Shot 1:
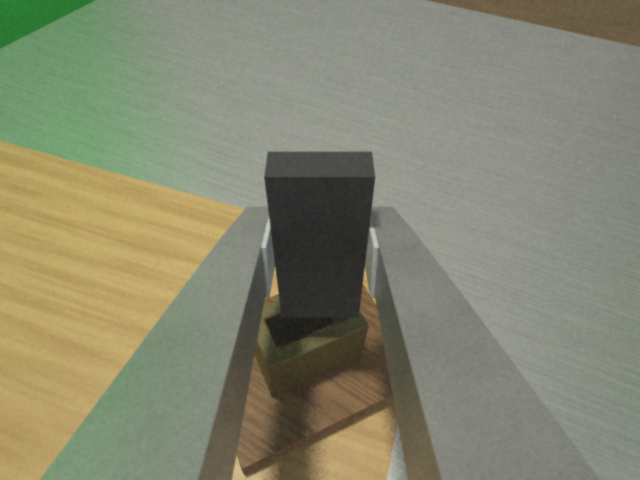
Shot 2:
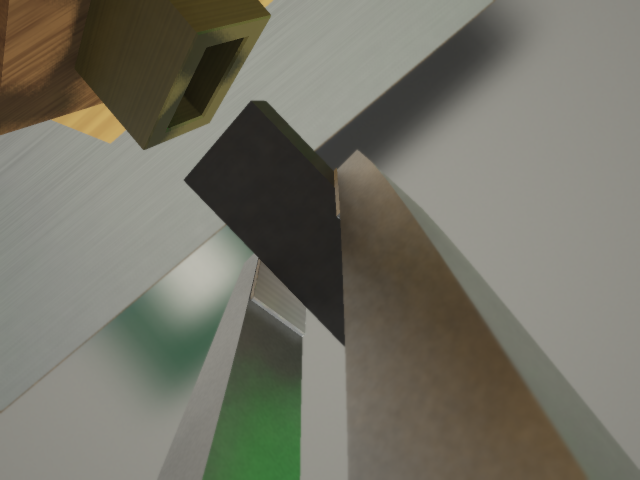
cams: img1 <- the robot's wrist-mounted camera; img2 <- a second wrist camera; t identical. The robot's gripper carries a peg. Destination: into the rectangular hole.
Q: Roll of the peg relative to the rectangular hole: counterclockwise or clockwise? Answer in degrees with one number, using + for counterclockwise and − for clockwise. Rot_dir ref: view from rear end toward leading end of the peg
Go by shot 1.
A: -26
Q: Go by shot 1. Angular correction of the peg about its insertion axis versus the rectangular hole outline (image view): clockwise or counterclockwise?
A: counterclockwise
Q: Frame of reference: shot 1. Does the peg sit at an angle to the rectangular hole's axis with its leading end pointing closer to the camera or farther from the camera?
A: Closer
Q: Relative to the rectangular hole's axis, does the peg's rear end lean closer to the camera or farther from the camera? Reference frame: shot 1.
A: Farther
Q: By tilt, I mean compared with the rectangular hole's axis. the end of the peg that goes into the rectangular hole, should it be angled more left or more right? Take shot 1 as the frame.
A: left
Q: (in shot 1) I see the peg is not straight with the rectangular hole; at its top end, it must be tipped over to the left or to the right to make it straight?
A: It must be tipped to the right.
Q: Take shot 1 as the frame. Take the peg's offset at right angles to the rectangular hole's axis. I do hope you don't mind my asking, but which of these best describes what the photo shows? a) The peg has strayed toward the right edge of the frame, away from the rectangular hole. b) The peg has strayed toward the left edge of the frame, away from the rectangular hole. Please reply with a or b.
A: a
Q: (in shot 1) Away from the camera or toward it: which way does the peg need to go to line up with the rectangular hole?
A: away
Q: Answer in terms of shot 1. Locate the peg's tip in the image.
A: (320, 304)
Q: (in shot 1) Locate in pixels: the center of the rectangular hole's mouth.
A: (306, 318)
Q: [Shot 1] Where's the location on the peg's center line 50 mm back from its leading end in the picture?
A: (319, 204)
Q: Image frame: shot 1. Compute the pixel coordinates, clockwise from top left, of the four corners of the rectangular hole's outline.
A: (264, 318), (333, 291), (349, 318), (277, 348)
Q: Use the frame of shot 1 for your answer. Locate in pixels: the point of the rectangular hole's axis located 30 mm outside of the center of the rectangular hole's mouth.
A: (308, 274)
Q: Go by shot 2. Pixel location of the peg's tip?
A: (224, 140)
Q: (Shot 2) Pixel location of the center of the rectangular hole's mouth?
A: (205, 86)
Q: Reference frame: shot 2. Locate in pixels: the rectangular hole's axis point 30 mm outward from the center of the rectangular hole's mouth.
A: (279, 174)
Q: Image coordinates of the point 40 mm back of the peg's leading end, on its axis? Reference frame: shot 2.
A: (332, 251)
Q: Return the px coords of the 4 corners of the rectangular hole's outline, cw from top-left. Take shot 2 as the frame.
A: (207, 48), (246, 38), (203, 116), (167, 131)
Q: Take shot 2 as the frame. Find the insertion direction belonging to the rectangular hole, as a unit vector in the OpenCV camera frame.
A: [-0.65, -0.76, 0.02]
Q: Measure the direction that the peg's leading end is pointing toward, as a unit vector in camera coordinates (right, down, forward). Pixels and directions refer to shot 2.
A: [-0.69, -0.72, -0.01]
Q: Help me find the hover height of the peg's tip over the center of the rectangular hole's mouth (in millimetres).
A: 14.2 mm
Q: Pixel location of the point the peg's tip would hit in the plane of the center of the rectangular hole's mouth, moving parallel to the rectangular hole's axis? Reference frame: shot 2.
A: (189, 99)
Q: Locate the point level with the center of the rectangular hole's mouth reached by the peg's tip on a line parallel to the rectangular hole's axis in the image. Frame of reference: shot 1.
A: (318, 323)
